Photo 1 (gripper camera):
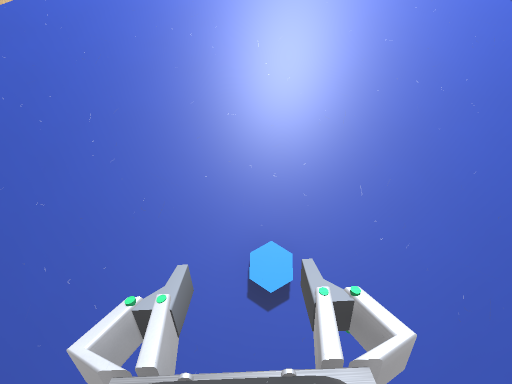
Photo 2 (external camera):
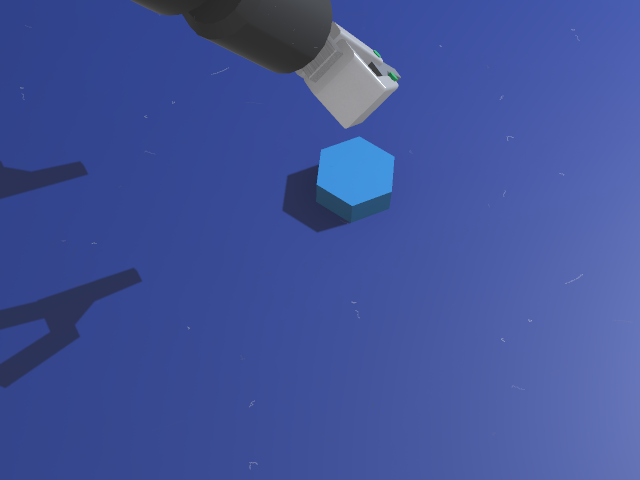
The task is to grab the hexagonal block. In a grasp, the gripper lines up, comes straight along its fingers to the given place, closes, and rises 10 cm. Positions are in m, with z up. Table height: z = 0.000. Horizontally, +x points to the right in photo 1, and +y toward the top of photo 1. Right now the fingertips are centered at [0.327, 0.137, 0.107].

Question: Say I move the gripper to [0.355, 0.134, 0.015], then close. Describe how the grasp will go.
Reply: It's held firmly, and lifts cleanly.

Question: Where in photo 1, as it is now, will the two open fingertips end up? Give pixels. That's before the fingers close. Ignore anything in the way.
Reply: [246, 272] and [312, 269]

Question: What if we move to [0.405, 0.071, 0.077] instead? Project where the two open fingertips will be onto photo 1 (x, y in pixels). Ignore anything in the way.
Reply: [315, 380] and [418, 376]
